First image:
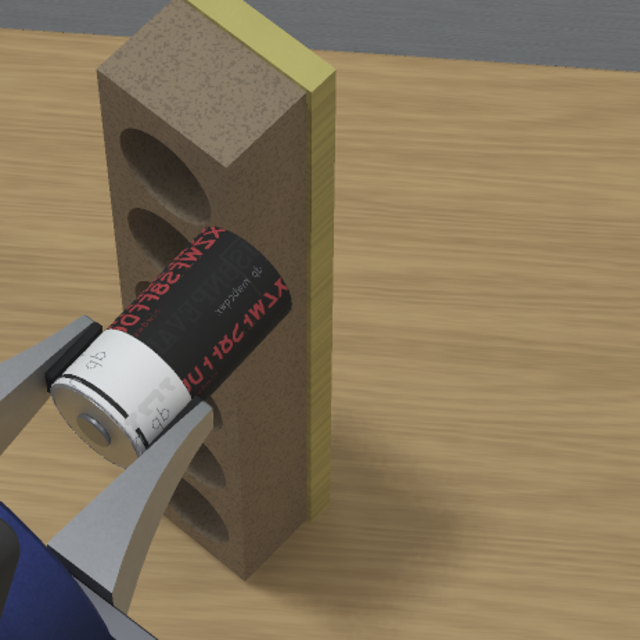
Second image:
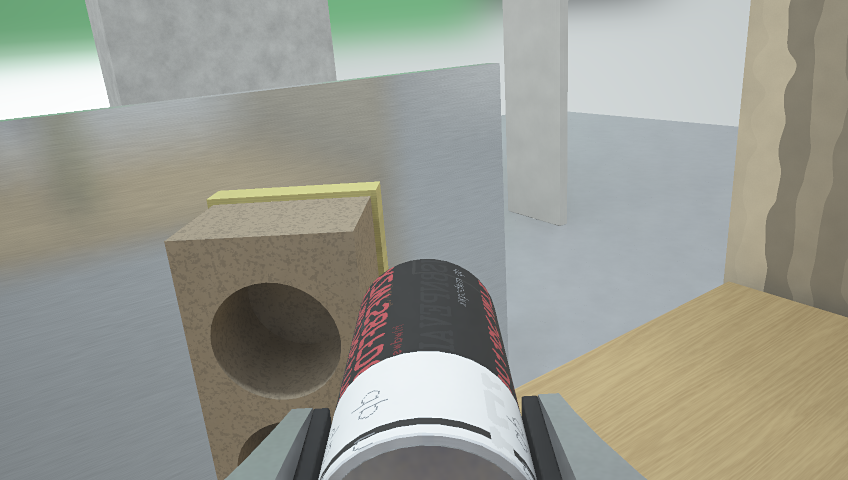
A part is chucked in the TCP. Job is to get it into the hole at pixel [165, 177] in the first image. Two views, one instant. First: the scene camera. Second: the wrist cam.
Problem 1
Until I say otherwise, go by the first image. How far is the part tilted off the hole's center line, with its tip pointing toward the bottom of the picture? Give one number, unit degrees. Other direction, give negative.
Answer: -2

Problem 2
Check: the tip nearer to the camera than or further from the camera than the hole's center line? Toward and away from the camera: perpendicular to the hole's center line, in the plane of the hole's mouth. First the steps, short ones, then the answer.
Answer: The first image: tip at (247, 270), hole at (165, 177)
The second image: tip at (427, 321), hole at (275, 343)
Let g be the gap along the axis, d the offset away from the first image's camera, and s the offset downward in the first image
s ≈ 27.2 mm
In the first image it looks 0.8 mm out along the axis: 0.93 g + 0.37 d - 0.01 s = 0.8
In the second image it looks -16.1 mm out along the axis: 0.55 g + 0.82 d - 0.15 s = -16.1
Solving: g = 9.5 mm, d = -21.0 mm
Answer: Nearer

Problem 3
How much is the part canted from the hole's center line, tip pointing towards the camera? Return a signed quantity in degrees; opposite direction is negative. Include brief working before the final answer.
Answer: Tip at (247, 270)
50 mm back along its center line: (95, 428)
If it were straight, that would be at (88, 422)
The difference has a component of 1.3 px nearer to the camera
At about 1.41 px/mm, that's 1.3 / 1.41 = 0.9 mm
Its tail end leans asin(0.9 / 50) = 1° that way, so its tip points further from the camera
Answer: -1

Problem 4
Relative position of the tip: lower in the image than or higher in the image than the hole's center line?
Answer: Lower
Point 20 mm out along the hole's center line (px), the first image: (103, 234)
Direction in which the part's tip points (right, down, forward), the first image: [0.63, -0.69, 0.36]
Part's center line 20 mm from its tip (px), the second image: (427, 380)
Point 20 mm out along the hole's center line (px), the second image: (244, 399)
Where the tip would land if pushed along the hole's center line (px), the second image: (429, 300)
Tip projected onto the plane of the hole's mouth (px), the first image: (275, 242)

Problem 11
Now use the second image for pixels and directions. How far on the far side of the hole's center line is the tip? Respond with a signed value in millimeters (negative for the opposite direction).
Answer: -20.8
